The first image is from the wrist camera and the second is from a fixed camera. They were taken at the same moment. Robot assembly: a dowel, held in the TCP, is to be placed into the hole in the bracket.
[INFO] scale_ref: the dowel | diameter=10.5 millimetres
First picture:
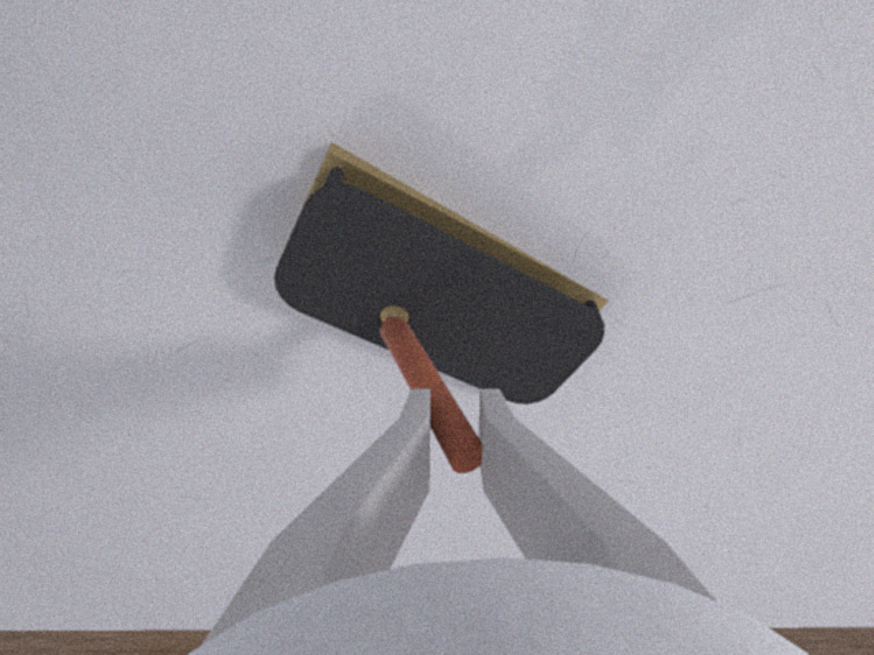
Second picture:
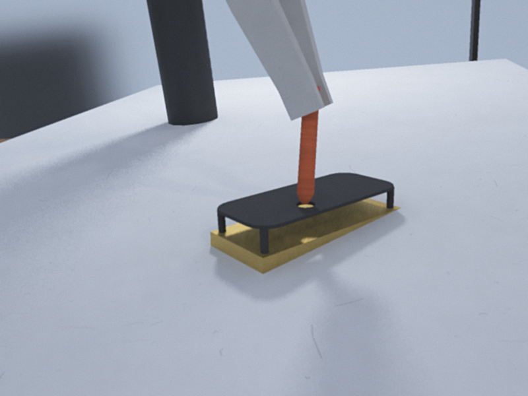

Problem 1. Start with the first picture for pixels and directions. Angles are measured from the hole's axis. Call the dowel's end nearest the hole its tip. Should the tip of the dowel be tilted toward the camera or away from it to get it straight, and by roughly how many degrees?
Toward the camera, 6.0°
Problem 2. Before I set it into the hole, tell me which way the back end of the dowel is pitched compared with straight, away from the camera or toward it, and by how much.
Toward the camera by 6.0°
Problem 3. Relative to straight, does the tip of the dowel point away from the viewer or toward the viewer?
away
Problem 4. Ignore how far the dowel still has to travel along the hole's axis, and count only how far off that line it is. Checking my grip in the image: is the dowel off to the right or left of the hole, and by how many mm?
Left, 1.9 mm
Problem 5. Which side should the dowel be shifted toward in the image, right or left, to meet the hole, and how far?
Right, 1.9 mm
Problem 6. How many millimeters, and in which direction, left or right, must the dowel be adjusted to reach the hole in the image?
1.9 mm, right
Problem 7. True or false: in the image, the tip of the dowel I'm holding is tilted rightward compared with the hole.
False
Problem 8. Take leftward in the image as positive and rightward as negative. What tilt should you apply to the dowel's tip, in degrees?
-21.0°
